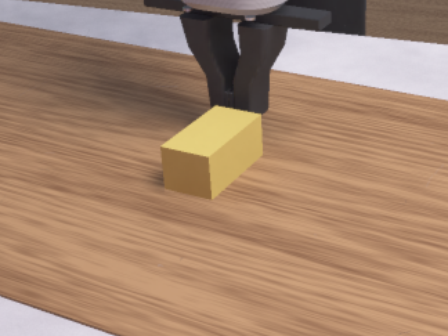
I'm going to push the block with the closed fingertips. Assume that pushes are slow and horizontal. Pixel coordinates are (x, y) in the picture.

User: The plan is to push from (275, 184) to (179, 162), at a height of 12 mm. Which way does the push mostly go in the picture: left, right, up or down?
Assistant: left

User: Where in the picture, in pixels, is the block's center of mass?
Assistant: (213, 150)

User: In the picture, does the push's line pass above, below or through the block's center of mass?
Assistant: Below it

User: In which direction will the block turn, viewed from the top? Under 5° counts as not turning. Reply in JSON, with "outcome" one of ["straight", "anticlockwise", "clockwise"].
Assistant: {"outcome": "clockwise"}
